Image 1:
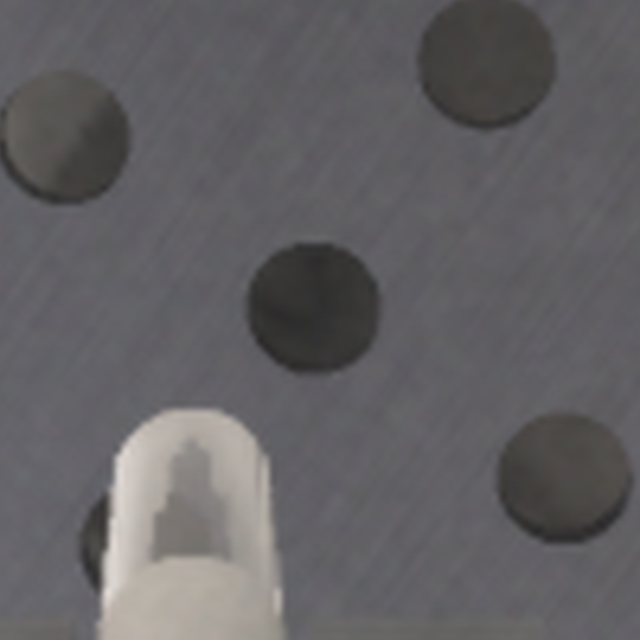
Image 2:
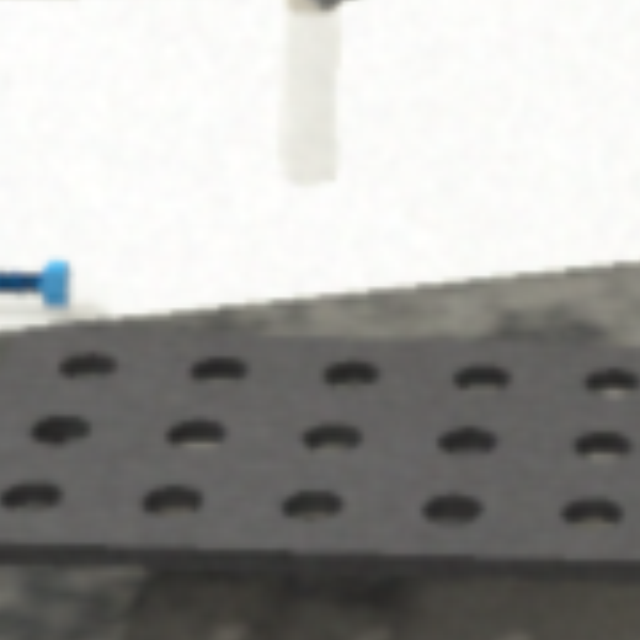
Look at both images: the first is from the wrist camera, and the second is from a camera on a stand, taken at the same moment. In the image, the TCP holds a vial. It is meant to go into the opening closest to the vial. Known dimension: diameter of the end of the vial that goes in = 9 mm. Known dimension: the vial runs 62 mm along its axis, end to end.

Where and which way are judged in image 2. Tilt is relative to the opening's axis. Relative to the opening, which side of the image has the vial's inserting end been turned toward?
Left
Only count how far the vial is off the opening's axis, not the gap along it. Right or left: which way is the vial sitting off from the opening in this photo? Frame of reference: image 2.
left
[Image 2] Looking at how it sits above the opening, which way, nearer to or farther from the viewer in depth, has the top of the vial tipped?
Toward the viewer
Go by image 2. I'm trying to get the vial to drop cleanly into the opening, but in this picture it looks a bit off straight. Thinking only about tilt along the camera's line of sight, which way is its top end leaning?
Toward the camera
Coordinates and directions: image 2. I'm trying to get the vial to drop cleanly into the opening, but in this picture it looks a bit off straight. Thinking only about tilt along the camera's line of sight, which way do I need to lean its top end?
Away from the camera
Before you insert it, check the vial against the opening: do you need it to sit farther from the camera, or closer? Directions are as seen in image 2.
Closer
